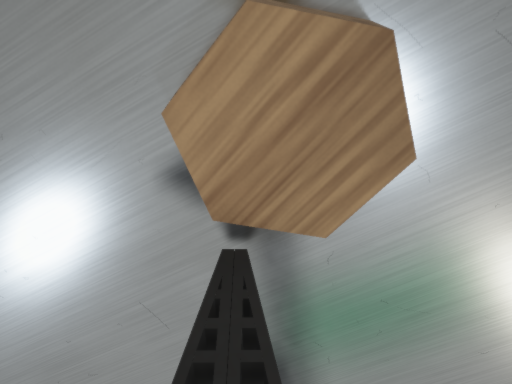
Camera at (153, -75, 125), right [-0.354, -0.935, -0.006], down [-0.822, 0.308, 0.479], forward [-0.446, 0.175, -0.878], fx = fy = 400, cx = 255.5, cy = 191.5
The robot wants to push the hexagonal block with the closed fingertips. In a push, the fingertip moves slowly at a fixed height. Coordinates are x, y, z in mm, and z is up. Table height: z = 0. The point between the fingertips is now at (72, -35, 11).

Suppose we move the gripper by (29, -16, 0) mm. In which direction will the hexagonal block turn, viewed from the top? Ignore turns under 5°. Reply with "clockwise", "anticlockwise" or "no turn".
clockwise

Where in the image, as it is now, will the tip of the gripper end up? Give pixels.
(249, 178)

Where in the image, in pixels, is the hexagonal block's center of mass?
(289, 123)

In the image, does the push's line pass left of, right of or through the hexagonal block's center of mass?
Left of it
